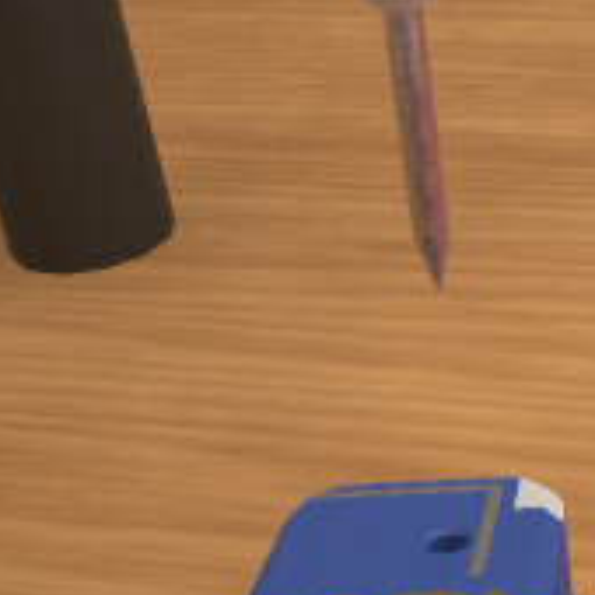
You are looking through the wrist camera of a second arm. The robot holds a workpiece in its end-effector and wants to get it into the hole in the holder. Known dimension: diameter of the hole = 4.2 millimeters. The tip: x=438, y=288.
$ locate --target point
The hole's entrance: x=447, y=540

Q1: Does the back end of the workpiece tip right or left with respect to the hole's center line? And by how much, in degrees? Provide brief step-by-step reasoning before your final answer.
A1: Tip at x=438, y=288
20 mm back along its center line: x=414, y=99
If it were straight, that would be at x=414, y=99
The difference has a component of 0.0 px right
At about 10.27 px/mm, that's 0.0 / 10.27 = 0.0 mm
Its back end leans asin(0.0 / 20) = 0° that way
So: 0 degrees

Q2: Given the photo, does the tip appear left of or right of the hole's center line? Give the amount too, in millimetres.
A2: right, 2.6 mm

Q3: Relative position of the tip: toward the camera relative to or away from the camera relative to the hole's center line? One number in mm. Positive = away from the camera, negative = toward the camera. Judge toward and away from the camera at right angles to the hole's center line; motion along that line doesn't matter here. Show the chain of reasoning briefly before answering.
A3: Tip at x=438, y=288, hole at x=447, y=540
Gap along the axis ≈ 22.6 mm
Pushed straight in, it lands at x=463, y=479
Its miss has a component of 57.2 px away from the camera
Scale that way ≈ 4.42 px/mm
Offset = 57.2 / 4.42 = 12.9 mm
So: 12.9
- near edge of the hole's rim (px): x=448, y=550
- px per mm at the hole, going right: 9.9
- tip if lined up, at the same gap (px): x=419, y=337
